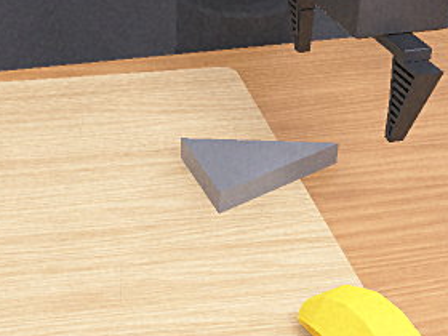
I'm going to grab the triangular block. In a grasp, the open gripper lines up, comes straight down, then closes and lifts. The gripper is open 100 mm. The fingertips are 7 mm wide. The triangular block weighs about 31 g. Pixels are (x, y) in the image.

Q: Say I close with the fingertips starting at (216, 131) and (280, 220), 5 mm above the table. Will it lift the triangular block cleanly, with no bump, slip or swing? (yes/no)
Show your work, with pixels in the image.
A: Way in: clear.
The fingers overlap it by 8 mm from their tips.
Width at the pads: 45 mm
Once gripped, the pads press on it about 20° from head-on.
Weight: about 31 g
Center of mass: (246, 167), 2 mm horizontally from the middle of where it's gripped
The pads can hold that.
Answer: yes
